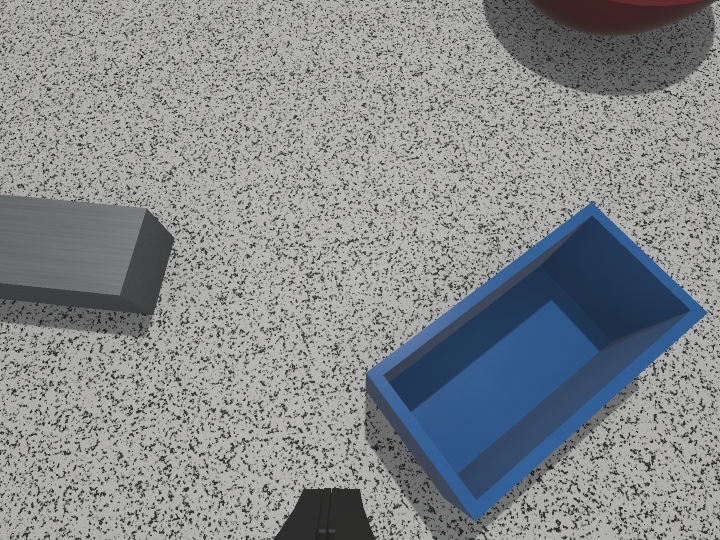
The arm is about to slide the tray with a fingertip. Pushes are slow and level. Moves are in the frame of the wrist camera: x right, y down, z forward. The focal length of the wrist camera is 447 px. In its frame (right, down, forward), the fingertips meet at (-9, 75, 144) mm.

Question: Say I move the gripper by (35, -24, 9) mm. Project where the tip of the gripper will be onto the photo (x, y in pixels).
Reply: (435, 420)

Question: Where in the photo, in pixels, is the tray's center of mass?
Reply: (511, 357)

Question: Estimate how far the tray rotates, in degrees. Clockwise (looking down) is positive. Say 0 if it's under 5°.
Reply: 0
